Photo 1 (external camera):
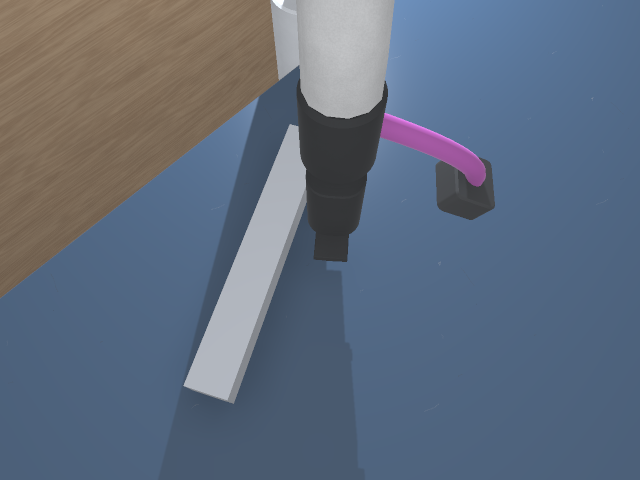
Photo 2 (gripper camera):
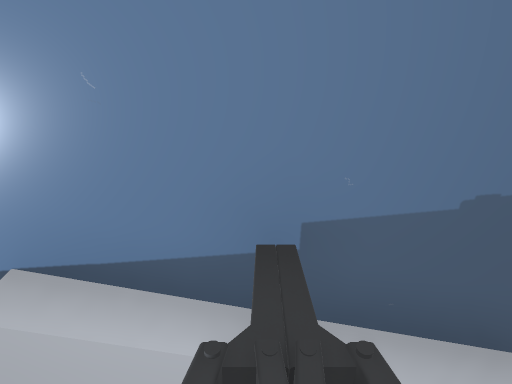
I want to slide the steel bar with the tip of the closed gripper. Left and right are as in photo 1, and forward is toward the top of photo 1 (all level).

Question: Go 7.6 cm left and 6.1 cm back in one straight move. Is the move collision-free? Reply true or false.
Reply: false
